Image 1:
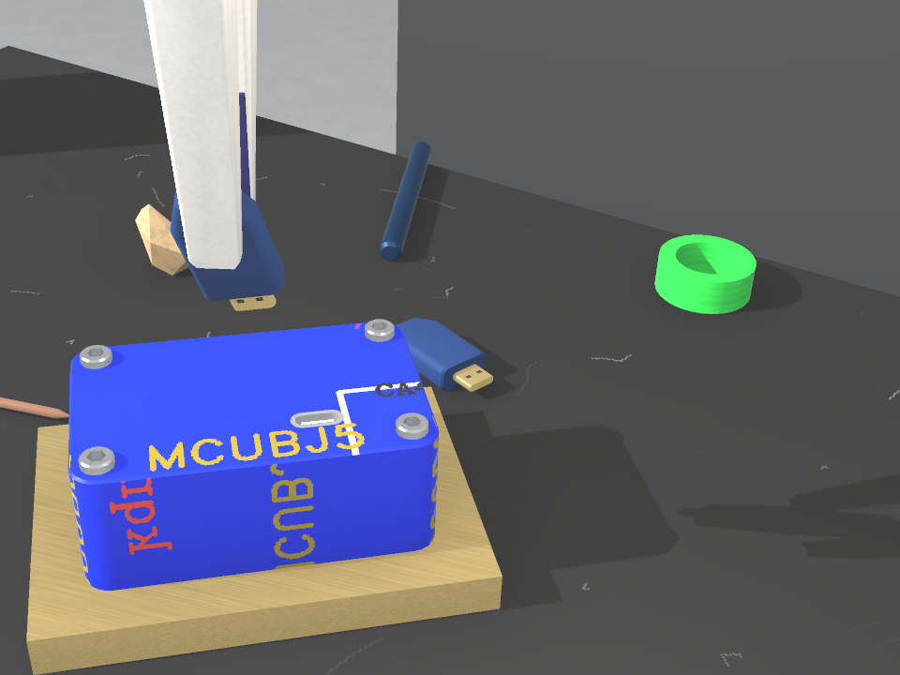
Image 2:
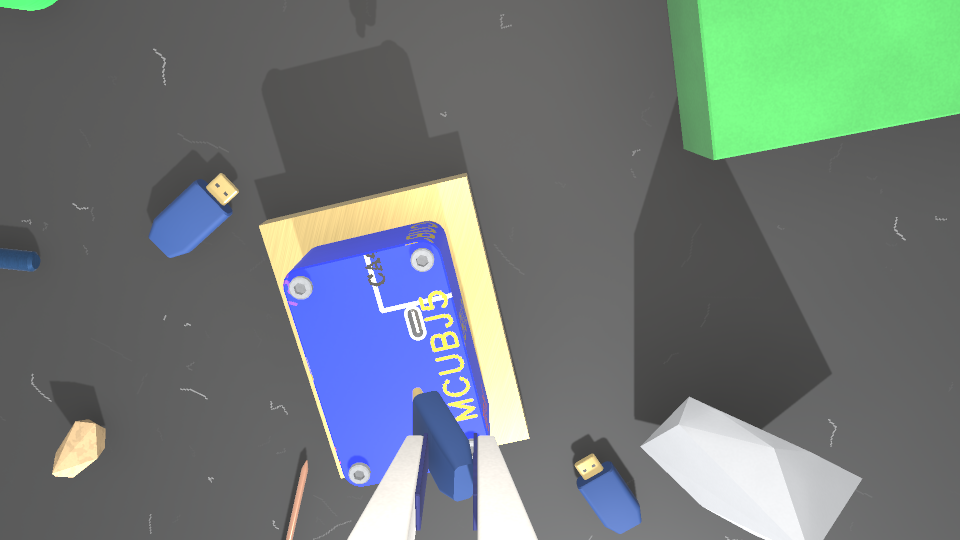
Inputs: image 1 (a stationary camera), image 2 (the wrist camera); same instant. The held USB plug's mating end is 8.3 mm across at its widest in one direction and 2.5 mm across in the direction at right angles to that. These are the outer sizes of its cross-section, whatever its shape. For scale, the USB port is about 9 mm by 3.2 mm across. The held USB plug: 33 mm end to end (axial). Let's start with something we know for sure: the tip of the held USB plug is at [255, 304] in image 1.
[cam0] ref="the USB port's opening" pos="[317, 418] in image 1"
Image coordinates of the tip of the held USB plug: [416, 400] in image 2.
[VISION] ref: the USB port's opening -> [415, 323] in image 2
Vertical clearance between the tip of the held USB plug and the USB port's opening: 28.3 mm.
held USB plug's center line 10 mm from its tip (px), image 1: [240, 273]
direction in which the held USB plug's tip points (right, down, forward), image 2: [-0.39, -0.42, 0.82]
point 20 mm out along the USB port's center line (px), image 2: [409, 348]
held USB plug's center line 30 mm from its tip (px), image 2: [459, 475]
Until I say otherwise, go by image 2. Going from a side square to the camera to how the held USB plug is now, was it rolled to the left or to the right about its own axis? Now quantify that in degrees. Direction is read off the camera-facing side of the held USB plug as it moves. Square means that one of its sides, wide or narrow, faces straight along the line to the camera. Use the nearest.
right, 24°
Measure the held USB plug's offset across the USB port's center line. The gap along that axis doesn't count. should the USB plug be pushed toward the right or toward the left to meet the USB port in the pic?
toward the left
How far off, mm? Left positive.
-4.7 mm
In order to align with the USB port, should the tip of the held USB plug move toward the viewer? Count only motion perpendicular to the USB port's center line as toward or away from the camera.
yes
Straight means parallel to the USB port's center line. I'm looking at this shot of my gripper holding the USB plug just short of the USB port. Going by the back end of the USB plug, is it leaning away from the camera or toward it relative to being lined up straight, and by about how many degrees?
Away from the camera, 6°
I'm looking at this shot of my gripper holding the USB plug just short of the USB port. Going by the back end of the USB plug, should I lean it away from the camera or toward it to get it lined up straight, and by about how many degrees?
Toward the camera, 6°
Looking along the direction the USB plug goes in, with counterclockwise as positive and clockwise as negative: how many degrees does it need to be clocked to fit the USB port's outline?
13°
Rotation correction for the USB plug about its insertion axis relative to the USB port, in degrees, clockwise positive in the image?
-13
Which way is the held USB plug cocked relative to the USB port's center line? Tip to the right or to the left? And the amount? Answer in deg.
left, 25°
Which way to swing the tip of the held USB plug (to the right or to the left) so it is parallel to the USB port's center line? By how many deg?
right, 25°
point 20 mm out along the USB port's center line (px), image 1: [315, 336]
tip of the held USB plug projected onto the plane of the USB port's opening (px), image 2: [424, 358]
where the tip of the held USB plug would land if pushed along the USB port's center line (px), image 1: [261, 424]
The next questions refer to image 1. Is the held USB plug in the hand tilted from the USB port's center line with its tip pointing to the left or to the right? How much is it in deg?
right, 13°
